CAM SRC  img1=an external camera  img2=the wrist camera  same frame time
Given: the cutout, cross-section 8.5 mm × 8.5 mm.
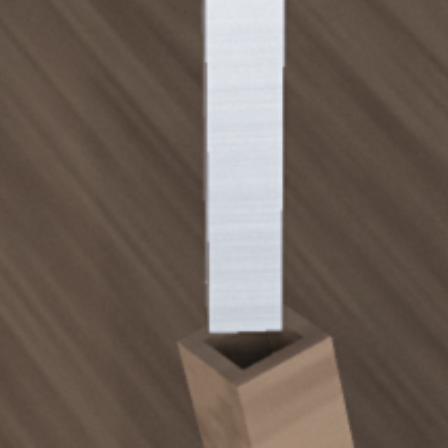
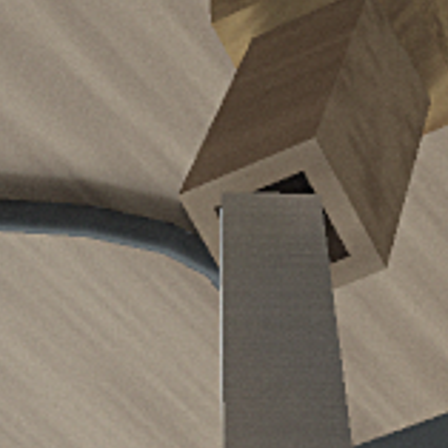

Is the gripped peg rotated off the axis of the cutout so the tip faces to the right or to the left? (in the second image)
left
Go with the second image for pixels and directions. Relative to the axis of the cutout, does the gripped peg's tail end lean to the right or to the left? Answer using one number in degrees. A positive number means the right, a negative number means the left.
+9.0
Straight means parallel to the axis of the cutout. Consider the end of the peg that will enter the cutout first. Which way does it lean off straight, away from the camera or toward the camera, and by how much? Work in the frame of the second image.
Away from the camera, 7.9°
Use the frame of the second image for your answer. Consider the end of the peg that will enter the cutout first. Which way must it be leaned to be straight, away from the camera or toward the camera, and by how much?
Toward the camera, 7.9°
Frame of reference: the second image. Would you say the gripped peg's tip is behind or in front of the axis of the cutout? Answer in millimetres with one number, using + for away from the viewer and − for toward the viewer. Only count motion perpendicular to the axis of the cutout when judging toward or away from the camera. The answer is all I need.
-0.6
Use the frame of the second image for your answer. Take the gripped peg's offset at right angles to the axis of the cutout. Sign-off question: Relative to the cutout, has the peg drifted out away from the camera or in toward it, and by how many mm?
In toward the camera, 0.6 mm
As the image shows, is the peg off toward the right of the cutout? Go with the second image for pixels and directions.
No
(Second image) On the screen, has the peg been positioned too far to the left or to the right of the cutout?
It has been positioned too far to the left.
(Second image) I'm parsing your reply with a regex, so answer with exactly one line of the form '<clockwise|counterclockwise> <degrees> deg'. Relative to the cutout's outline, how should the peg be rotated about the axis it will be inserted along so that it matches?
counterclockwise 29.1 deg
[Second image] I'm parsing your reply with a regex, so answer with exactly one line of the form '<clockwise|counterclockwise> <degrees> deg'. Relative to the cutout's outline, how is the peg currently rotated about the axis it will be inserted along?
clockwise 29.1 deg
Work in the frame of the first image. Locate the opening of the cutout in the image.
(252, 339)
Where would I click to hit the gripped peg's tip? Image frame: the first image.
(242, 314)
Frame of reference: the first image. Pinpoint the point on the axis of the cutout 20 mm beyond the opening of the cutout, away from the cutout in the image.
(219, 194)
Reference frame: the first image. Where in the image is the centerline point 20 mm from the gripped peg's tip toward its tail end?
(242, 156)
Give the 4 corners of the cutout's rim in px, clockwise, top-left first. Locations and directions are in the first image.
(203, 340), (262, 308), (303, 337), (242, 370)
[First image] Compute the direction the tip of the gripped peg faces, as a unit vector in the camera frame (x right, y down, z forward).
[0.06, 0.87, 0.49]
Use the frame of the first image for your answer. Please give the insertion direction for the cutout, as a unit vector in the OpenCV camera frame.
[0.25, 0.80, 0.54]
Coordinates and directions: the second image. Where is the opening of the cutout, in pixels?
(281, 232)
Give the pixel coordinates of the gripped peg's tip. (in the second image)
(269, 239)
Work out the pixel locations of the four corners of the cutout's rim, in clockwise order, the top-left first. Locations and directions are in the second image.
(213, 207), (303, 170), (350, 256), (261, 291)
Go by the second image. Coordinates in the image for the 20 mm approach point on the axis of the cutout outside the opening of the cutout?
(238, 349)
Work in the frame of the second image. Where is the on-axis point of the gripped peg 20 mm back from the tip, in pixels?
(276, 342)
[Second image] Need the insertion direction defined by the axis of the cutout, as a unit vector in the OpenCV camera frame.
[0.20, -0.43, 0.88]
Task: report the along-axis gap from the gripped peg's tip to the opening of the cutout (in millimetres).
3.1
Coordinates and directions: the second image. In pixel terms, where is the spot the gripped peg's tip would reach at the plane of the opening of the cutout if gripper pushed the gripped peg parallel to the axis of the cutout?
(275, 222)
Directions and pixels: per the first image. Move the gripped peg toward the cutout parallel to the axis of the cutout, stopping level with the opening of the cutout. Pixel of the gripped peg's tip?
(247, 336)
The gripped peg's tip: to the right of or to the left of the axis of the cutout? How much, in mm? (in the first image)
0.5 mm left
